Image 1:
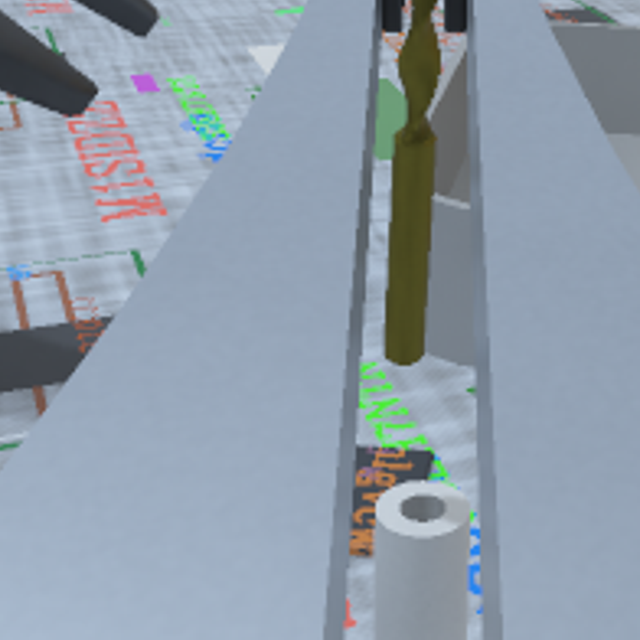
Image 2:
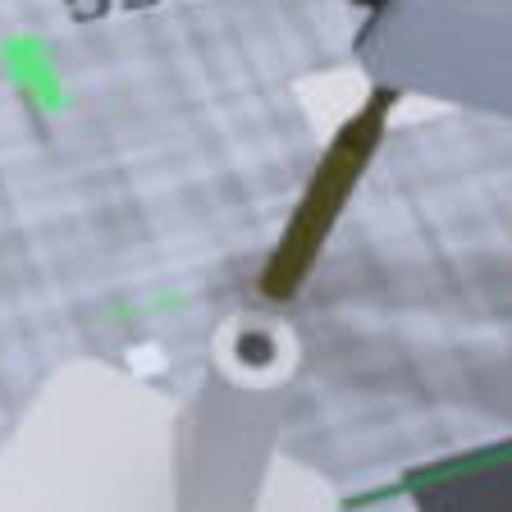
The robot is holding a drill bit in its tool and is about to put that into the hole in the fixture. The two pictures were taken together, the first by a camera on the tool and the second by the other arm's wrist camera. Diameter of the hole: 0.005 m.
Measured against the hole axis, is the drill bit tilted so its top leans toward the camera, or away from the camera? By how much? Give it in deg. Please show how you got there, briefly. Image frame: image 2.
Bottom at [275, 287]
30 mm back along its center line: [368, 117]
If it were straight, that would be at [317, 122]
The difference has a component of 18.9 px away from the camera
At about 8.49 px/mm, that's 18.9 / 8.49 = 2.2 mm
Its top leans asin(2.2 / 30) = 4° that way, so its bottom points toward the camera
So: Away, 4°
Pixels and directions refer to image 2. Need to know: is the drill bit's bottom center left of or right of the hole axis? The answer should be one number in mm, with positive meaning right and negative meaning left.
+0.5
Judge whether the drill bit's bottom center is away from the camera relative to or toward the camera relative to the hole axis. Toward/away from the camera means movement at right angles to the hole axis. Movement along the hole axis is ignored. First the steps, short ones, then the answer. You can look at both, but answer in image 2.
Image 2: bottom at [275, 287], hole at [255, 349]
Image 1: bottom at [403, 355], hole at [422, 508]
Let g be the gap along the axis, d the offset away from image 2's camera, and s the offset to the right in image 2
s ≈ 0.5 mm
In image 2 it looks 6.9 mm out along the axis: 0.51 g + 0.86 d = 6.9
In image 1 it looks 14.6 mm out along the axis: 0.84 g - 0.14 d - 0.52 s = 14.6
Solving: g = 17.3 mm, d = -2.2 mm
So: Toward
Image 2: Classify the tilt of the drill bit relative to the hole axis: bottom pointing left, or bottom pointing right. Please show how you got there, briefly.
Bottom at [275, 287]
30 mm back along its center line: [368, 117]
If it were straight, that would be at [317, 122]
The difference has a component of 48.2 px right
At about 10.67 px/mm, that's 48.2 / 10.67 = 4.5 mm
Its top leans asin(4.5 / 30) = 9° that way, so its bottom points left
So: Left
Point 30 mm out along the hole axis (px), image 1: [427, 241]
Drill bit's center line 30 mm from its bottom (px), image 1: [417, 99]
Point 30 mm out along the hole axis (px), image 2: [291, 204]
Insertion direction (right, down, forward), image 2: [-0.06, 0.52, 0.85]
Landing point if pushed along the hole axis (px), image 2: [255, 367]
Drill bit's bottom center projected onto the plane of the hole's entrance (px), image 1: [401, 507]
